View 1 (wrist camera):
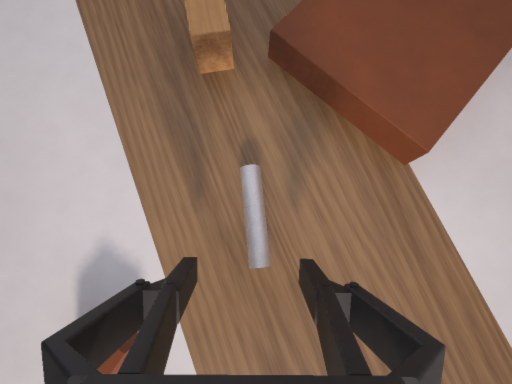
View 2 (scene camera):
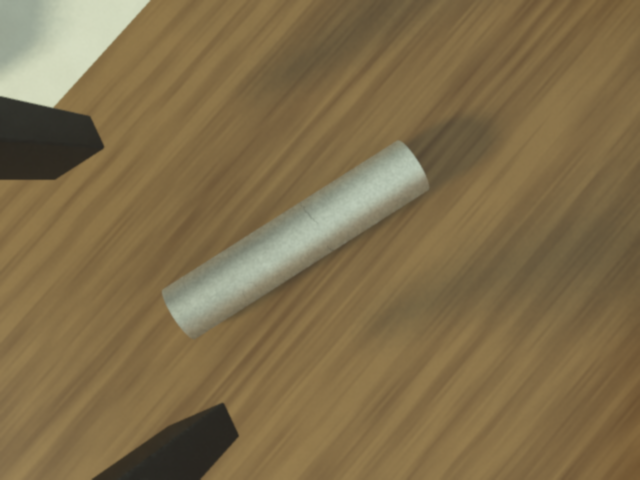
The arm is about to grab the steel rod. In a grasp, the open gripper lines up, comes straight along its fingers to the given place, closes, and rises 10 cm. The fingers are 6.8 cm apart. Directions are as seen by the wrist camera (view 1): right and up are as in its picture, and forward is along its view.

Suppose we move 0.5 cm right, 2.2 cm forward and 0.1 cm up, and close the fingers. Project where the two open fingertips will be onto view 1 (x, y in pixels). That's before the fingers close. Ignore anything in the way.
[210, 259] and [300, 261]

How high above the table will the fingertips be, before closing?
1.6 cm

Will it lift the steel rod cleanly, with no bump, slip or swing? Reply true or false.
false

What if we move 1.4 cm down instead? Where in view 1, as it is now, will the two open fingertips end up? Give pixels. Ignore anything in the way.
[197, 291] and [299, 292]
